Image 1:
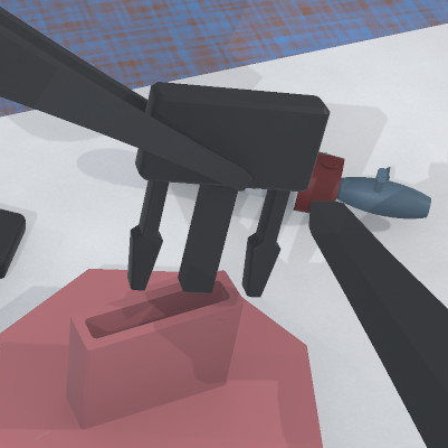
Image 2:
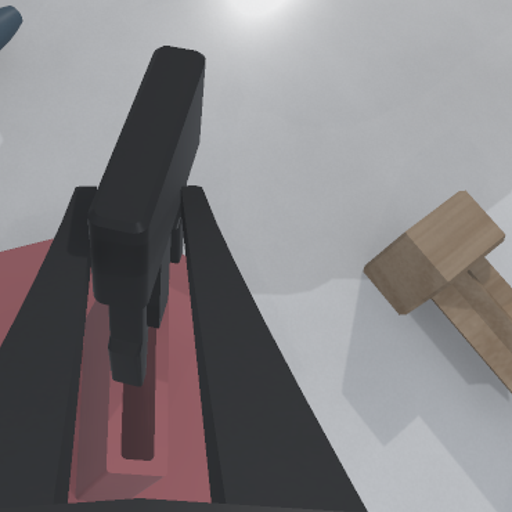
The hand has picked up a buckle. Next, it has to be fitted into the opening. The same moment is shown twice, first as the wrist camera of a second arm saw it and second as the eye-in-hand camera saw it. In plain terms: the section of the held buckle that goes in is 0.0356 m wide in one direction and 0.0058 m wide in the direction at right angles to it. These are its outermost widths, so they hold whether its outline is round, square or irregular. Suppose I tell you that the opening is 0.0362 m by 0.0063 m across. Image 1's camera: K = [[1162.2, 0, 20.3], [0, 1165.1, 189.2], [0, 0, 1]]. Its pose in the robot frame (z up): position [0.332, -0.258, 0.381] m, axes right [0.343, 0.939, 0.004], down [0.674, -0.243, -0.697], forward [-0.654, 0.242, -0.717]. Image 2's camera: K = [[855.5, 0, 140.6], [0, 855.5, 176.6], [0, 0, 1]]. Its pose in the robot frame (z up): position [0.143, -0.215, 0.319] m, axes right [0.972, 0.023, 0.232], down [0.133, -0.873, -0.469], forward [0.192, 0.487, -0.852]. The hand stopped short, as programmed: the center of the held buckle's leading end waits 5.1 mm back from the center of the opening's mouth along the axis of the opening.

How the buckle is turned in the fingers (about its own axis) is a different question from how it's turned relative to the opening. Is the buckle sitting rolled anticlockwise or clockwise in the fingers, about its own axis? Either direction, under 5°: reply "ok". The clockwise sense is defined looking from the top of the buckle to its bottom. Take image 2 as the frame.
clockwise
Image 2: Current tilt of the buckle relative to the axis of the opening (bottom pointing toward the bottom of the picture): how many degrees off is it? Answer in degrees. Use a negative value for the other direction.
13
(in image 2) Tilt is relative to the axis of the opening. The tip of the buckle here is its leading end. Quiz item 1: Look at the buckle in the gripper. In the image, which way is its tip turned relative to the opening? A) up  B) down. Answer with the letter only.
B
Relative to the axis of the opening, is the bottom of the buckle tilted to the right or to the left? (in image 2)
right
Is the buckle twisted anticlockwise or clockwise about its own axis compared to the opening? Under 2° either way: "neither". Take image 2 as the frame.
clockwise
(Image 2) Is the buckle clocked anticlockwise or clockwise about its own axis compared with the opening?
clockwise
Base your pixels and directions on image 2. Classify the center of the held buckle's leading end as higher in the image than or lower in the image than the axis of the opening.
higher
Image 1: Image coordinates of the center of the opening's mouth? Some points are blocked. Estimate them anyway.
[158, 308]
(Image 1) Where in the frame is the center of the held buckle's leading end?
[194, 287]
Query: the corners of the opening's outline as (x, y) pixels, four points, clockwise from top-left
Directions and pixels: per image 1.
[83, 319], [219, 279], [231, 298], [93, 339]
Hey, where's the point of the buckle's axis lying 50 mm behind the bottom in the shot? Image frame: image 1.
[241, 96]
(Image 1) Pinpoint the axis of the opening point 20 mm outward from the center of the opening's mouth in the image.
[165, 254]
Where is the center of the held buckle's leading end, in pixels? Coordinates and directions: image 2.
[149, 311]
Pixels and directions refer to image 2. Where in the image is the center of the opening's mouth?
[139, 363]
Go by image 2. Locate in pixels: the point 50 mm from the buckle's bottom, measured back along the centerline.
[151, 126]
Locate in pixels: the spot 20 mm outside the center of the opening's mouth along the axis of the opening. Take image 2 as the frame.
[166, 330]
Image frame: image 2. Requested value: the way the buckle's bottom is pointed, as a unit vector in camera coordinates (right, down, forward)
[0.00, 0.67, 0.74]
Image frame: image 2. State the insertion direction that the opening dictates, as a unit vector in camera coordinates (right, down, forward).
[-0.23, 0.47, 0.85]
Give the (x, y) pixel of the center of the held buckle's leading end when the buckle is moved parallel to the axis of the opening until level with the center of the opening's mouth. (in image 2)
[143, 320]
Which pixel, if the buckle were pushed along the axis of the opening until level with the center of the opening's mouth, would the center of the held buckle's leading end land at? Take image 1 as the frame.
[191, 300]
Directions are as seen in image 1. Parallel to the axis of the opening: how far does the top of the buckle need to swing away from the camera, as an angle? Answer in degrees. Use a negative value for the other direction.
-18
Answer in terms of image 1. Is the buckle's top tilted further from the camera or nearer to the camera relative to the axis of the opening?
further
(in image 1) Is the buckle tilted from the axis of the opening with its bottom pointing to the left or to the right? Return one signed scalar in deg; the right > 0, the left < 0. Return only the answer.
-4
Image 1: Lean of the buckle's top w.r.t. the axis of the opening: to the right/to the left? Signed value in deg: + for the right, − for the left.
4
